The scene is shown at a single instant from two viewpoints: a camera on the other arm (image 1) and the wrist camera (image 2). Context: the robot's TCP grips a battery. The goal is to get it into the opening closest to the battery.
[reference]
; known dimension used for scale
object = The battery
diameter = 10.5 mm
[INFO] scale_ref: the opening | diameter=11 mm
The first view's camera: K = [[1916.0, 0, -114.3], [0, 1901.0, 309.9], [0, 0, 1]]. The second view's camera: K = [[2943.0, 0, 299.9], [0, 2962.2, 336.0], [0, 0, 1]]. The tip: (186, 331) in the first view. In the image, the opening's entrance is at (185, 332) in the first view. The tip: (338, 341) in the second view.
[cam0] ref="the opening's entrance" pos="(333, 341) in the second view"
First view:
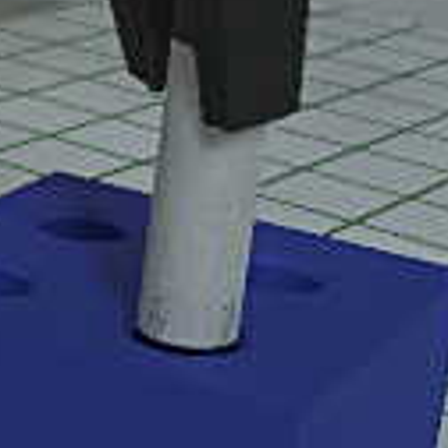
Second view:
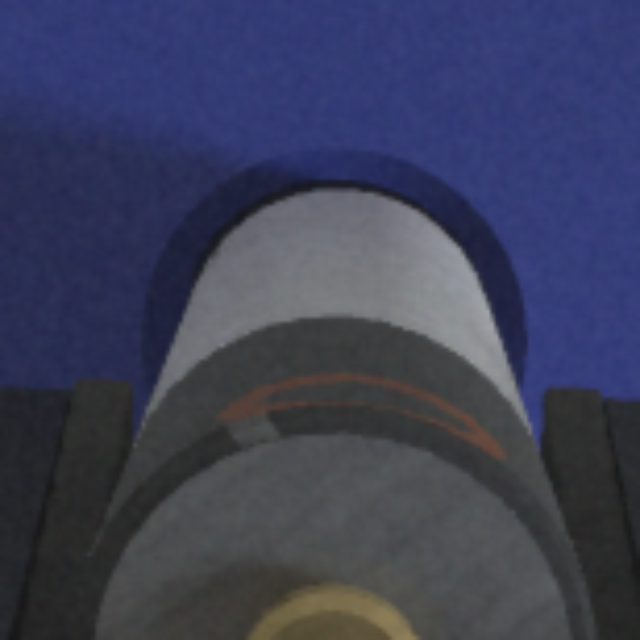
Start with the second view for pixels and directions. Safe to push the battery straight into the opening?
Yes. It's lined up and straight, so guide it straight in.
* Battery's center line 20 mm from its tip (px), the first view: (210, 149)
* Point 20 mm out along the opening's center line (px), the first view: (210, 150)
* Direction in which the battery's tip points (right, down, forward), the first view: [-0.06, 0.93, 0.37]
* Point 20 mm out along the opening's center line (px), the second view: (330, 446)
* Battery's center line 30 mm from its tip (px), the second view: (334, 523)
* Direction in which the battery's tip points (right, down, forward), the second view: [0.02, -0.14, 0.99]
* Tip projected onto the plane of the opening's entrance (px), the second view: (338, 340)
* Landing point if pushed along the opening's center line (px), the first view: (186, 332)
